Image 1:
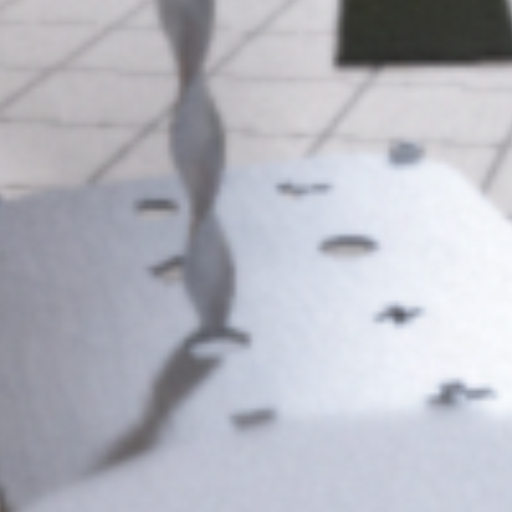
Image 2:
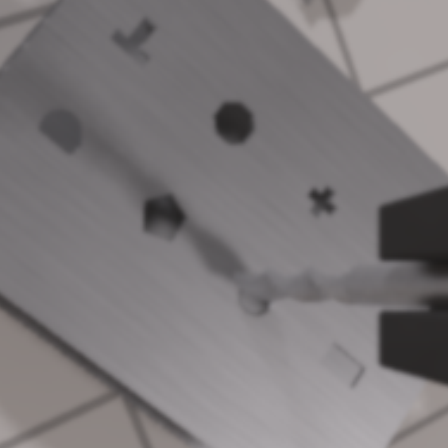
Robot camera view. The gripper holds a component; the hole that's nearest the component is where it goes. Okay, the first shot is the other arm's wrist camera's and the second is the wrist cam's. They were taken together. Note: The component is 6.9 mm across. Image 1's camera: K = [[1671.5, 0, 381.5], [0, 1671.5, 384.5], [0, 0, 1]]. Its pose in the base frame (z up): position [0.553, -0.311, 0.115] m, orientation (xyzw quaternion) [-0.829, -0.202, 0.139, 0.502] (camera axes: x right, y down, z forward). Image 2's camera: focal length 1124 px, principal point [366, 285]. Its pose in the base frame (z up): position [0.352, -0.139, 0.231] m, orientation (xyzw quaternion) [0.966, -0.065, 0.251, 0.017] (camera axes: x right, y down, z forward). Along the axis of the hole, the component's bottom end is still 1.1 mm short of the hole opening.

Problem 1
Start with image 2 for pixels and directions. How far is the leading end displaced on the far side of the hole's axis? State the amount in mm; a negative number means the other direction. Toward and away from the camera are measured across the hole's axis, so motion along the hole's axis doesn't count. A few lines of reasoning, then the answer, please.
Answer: Image 2: leading end at [246, 282], hole at [257, 294]
Image 1: leading end at [212, 322], hole at [217, 341]
Let g be the gap along the axis, d the offset away from image 2's camera, and s the offset downward in image 2
s ≈ -2.4 mm
In image 2 it looks -2.2 mm out along the axis: 0.4 g + 0.92 d + 0.01 s = -2.2
In image 1 it looks 2.6 mm out along the axis: 0.9 g - 0.29 d - 0.31 s = 2.6
Solving: g = 1.1 mm, d = -2.9 mm
Answer: -2.9

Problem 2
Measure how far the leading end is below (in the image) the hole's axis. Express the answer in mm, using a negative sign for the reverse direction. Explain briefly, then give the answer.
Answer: Leading end at [246, 282], hole at [257, 294]
Gap along the axis ≈ 1.1 mm
Pushed straight in, it lands at [244, 282]
Its miss has a component of 11.9 px toward the top of the picture
Scale that way ≈ 4.99 px/mm
Offset = 11.9 / 4.99 = 2.4 mm
Answer: -2.4
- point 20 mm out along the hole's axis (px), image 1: [205, 193]
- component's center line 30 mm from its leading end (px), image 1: [193, 96]
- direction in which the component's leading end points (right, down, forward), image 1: [0.03, 0.89, 0.46]
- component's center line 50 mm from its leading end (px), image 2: [370, 284]
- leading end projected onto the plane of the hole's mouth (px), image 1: [213, 329]
